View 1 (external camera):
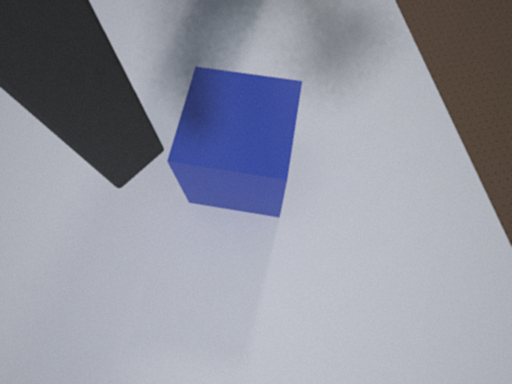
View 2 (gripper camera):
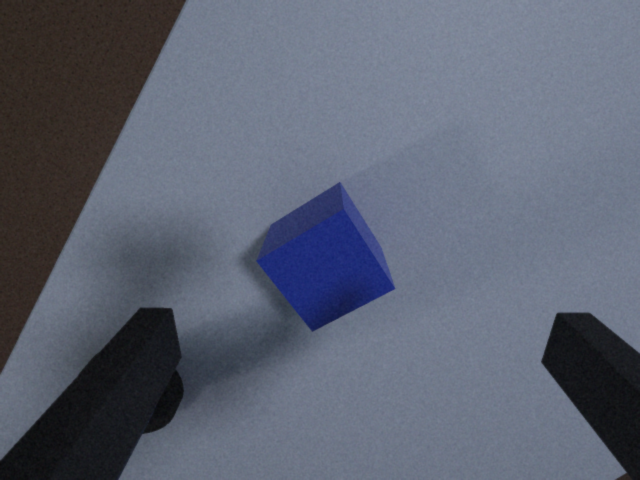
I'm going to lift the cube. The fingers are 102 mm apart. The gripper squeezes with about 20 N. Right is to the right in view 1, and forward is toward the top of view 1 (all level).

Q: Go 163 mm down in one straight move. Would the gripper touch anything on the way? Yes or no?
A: No
